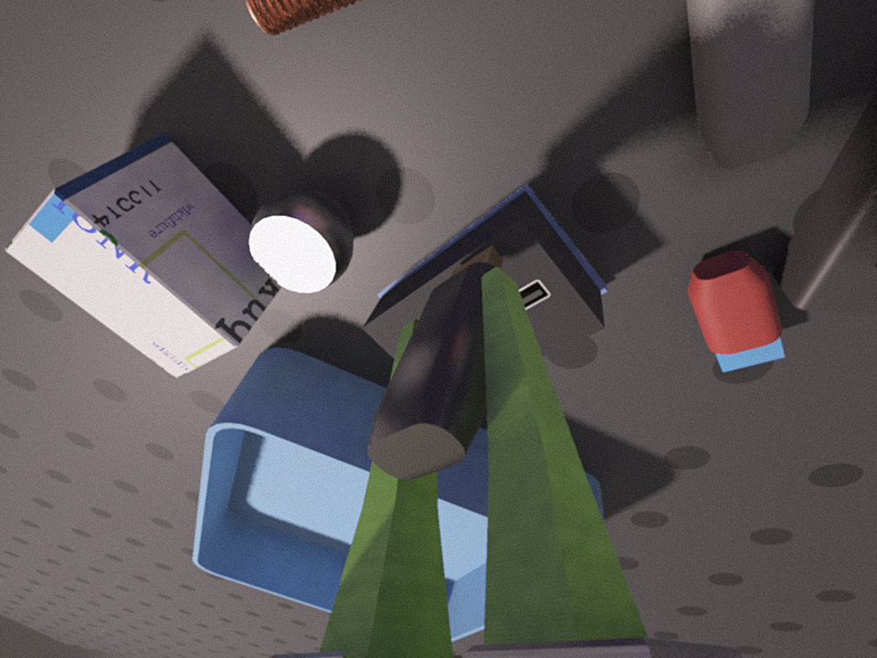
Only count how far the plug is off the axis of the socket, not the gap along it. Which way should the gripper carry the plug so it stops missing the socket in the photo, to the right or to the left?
It should carry it to the right.

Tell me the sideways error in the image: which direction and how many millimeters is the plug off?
Left, 12 mm

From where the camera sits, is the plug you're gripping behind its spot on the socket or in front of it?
In front

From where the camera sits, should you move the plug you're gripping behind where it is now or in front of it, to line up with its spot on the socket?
Behind
